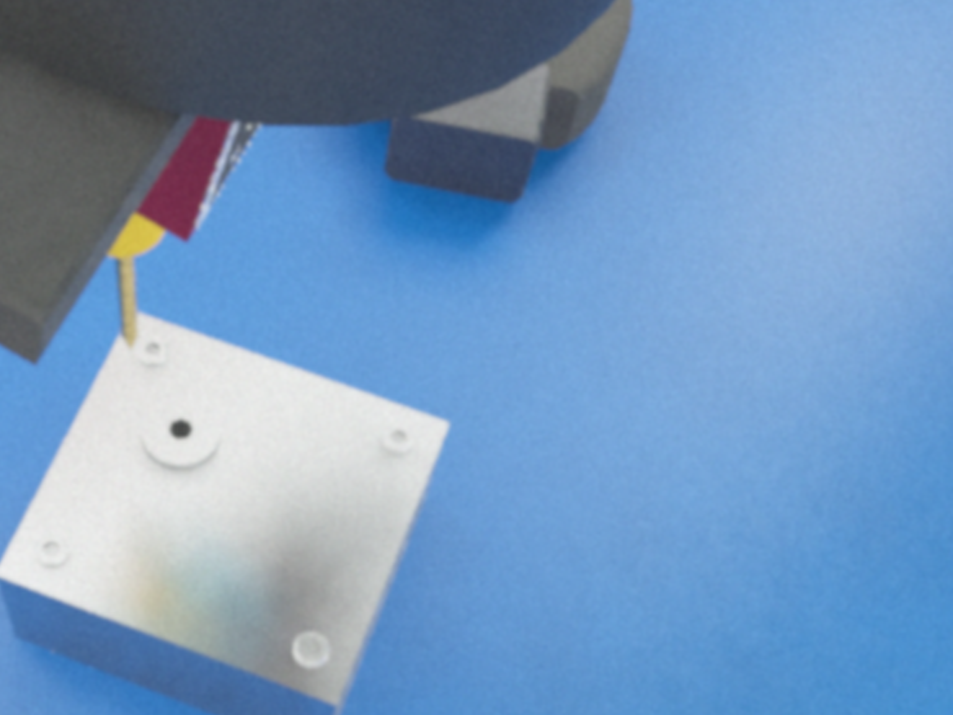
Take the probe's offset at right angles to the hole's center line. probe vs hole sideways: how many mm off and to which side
5.8 mm, left

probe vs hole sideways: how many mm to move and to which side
5.8 mm, right
